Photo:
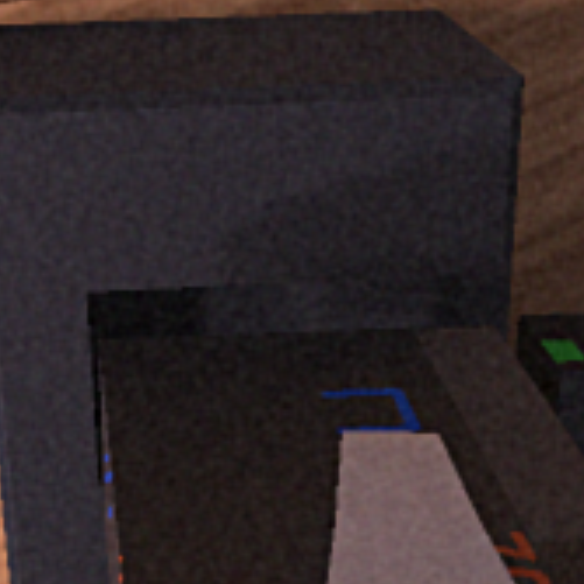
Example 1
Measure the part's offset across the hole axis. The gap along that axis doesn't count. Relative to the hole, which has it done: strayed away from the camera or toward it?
toward
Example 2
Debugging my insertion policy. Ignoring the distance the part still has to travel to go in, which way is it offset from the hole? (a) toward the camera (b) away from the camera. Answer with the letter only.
a
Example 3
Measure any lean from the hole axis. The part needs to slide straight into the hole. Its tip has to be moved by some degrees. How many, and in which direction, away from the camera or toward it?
3 degrees, away from the camera.
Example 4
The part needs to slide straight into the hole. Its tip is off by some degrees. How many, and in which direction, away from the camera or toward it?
3 degrees, toward the camera.
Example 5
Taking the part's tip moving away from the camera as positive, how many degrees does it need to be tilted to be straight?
3°
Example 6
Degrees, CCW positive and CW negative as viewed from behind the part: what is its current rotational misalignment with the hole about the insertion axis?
-2°
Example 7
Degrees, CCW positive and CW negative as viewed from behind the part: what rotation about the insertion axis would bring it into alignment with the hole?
2°
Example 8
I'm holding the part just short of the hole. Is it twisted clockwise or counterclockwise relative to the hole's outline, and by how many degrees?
Clockwise, 2 degrees.
